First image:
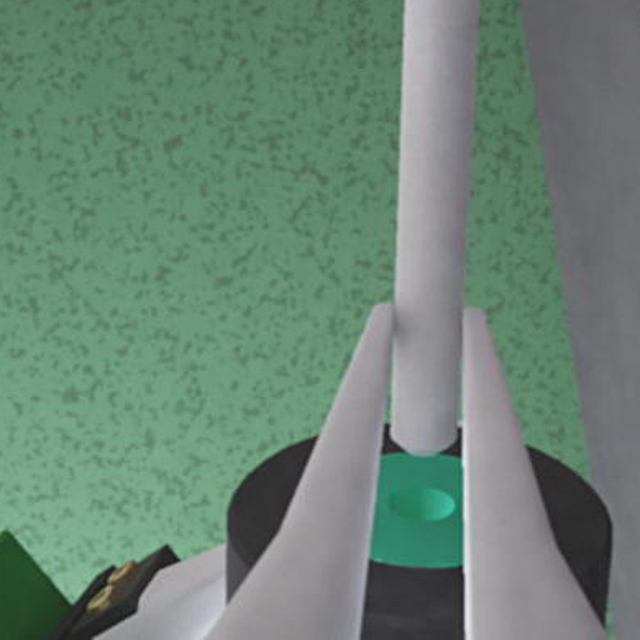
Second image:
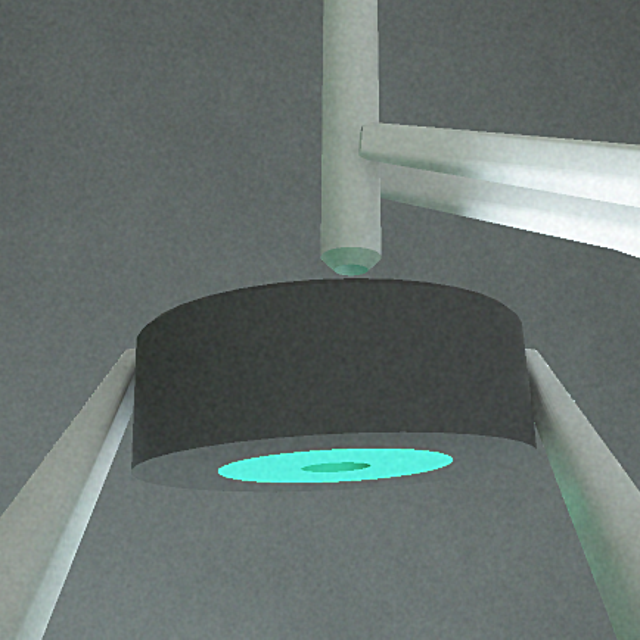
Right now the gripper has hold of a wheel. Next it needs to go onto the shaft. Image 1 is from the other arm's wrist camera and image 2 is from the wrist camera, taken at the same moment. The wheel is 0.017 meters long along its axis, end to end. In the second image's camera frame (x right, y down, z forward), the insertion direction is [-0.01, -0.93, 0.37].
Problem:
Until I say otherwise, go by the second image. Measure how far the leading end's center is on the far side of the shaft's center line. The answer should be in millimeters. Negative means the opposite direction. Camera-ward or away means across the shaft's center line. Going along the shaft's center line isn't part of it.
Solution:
-0.5

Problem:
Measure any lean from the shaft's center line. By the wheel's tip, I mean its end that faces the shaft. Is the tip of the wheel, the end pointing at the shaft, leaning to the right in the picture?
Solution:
No

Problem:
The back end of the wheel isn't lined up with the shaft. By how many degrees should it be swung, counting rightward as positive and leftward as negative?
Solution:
-2.6°
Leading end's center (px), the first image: [420, 503]
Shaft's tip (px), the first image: [423, 447]
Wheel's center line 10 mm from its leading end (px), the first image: [417, 572]
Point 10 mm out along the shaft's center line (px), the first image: [420, 517]
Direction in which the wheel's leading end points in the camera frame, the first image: [0.05, -0.98, -0.21]
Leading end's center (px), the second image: [330, 337]
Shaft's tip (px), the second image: [351, 270]
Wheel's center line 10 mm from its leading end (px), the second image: [333, 413]
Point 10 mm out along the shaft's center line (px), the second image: [351, 341]
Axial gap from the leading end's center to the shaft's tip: 9.6 mm
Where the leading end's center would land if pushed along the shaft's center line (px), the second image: [331, 268]
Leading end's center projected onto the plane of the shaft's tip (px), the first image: [423, 436]
